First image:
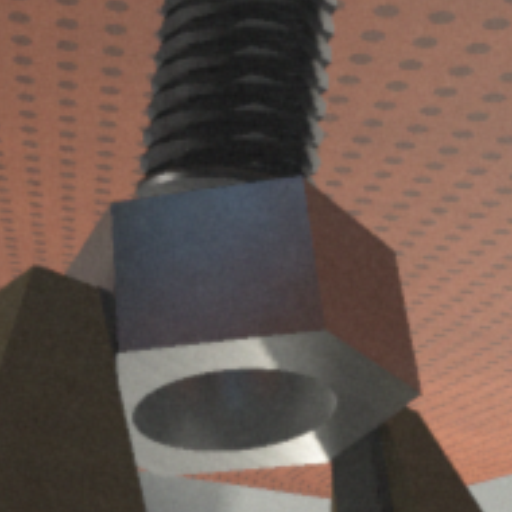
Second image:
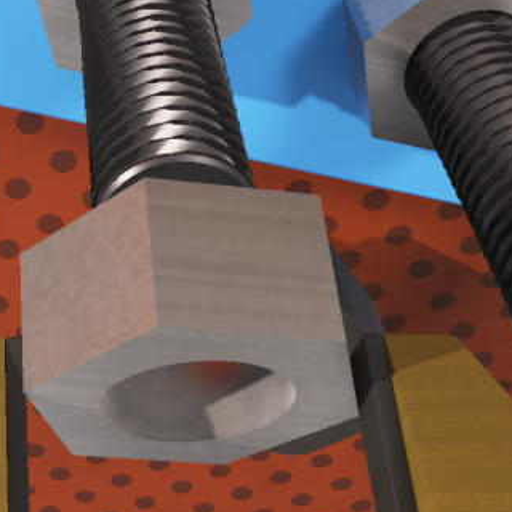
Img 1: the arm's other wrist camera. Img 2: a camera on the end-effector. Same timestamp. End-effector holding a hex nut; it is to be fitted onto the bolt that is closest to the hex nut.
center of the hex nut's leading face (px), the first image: (218, 270)
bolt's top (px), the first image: (223, 207)
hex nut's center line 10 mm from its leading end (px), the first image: (226, 352)
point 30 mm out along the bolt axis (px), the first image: (190, 477)
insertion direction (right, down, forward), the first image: [0.15, -0.96, 0.21]
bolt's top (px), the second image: (176, 225)
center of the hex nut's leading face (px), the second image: (180, 266)
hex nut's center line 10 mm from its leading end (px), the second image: (189, 345)
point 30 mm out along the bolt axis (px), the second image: (205, 415)
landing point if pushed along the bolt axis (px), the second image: (174, 226)
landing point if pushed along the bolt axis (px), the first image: (225, 207)

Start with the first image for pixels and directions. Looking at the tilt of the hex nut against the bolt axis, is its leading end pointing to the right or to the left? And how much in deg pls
11° left

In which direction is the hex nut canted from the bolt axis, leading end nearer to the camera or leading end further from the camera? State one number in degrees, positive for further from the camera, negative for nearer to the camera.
15

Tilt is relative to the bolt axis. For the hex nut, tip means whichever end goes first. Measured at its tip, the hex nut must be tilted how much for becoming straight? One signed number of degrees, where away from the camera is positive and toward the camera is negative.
-15°
